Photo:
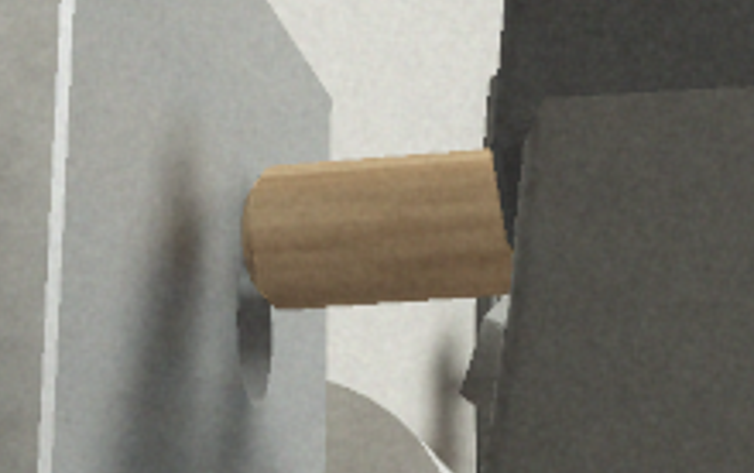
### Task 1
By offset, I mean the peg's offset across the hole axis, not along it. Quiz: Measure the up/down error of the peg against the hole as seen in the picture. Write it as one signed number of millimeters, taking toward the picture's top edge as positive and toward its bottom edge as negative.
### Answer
+5 mm
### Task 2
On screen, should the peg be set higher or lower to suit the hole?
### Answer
lower
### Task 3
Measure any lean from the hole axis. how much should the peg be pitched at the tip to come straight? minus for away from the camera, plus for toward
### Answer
+9°
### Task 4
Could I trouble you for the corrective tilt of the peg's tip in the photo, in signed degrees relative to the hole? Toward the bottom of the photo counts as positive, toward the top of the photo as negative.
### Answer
-2°
